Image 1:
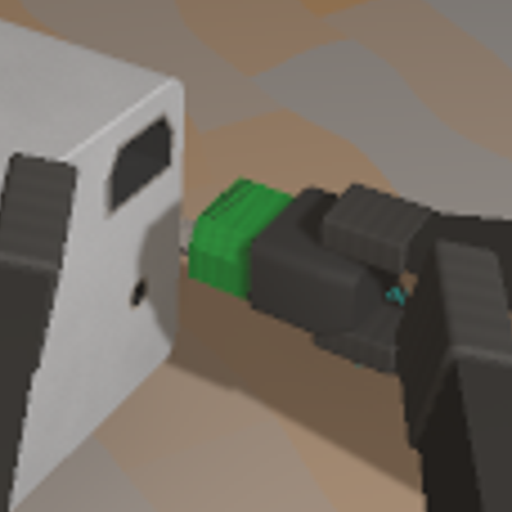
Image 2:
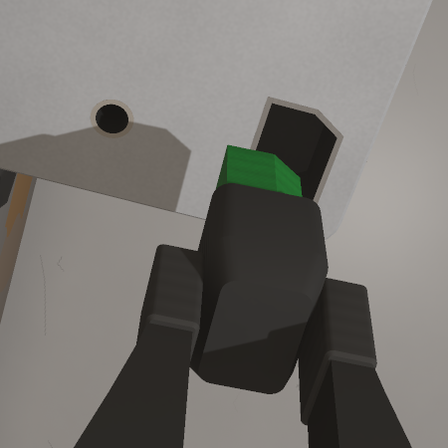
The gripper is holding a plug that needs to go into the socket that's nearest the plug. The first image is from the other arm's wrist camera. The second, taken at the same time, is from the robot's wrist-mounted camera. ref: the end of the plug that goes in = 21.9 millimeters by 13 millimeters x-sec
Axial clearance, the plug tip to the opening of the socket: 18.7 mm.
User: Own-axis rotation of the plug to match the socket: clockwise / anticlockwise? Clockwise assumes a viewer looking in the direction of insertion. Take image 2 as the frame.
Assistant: Clockwise

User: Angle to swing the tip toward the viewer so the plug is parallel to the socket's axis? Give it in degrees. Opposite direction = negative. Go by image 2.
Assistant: 1

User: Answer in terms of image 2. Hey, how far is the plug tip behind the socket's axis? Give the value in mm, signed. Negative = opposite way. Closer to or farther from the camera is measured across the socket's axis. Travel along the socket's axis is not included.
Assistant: -2.6

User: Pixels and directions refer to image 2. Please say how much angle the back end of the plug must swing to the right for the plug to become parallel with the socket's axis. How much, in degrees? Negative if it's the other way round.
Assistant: -1
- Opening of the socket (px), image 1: [141, 160]
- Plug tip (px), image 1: [218, 221]
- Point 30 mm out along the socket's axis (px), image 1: [271, 208]
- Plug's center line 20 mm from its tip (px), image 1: [307, 256]
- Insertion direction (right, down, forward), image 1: [-0.83, -0.29, 0.47]
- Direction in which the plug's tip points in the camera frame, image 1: [-0.83, -0.28, 0.49]
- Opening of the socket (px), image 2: [288, 164]
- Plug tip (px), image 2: [250, 208]
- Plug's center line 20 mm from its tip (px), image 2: [252, 277]
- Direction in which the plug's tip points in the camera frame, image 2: [0.03, -0.50, 0.86]
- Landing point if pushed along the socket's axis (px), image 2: [250, 153]
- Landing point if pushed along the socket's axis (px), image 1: [140, 191]

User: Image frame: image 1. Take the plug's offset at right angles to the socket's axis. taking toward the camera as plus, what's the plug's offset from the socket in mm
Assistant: -4.3 mm

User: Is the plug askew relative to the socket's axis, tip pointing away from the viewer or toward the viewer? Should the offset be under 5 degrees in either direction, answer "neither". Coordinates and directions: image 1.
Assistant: neither
